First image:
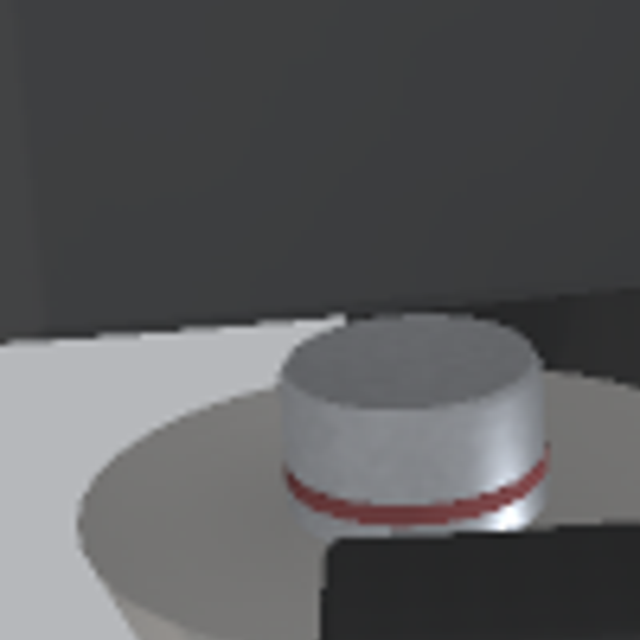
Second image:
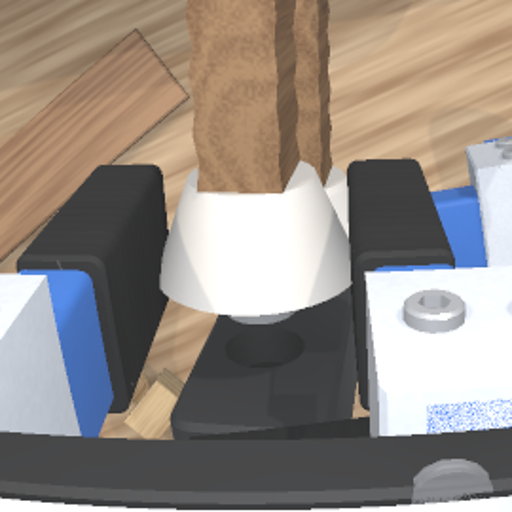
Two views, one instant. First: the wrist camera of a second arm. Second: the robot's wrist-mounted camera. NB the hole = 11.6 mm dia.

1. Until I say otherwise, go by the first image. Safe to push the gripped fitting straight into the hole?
Yes. It's lined up and straight, so slide it straight in.
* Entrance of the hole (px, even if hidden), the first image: [404, 213]
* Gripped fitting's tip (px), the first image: [409, 360]
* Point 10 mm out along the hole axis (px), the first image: [419, 438]
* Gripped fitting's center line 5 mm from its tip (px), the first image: [416, 469]
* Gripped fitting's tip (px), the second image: [261, 307]
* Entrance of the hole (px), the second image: [264, 346]
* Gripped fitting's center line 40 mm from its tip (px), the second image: [244, 21]
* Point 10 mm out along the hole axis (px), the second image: [259, 285]
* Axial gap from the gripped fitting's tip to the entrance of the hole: 6.4 mm
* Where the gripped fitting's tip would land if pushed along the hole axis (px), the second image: [264, 346]
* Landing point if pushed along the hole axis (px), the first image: [398, 213]
